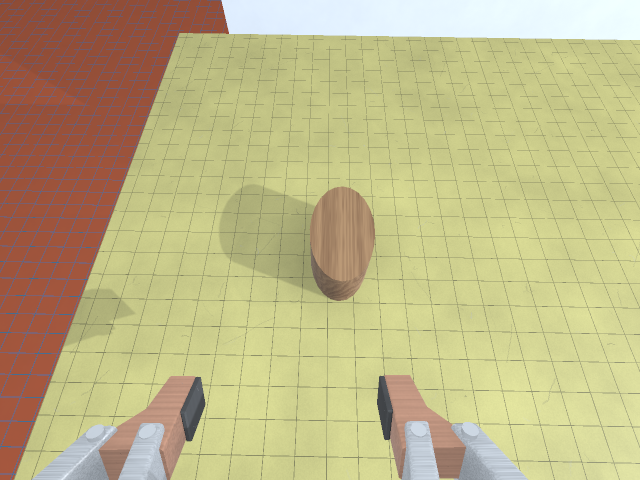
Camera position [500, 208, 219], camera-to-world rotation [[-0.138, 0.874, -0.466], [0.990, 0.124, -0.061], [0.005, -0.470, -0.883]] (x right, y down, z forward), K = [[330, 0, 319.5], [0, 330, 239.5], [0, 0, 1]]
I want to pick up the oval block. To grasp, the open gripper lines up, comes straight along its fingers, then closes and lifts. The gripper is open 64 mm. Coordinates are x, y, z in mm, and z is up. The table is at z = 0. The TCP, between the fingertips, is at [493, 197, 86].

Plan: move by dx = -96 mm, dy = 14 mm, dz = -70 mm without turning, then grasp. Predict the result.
It's held firmly, and lifts cleanly.

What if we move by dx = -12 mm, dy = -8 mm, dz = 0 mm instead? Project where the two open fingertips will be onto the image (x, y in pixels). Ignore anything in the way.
[193, 353] and [359, 352]

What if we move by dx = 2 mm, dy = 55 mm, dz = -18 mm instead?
[348, 418] and [506, 417]
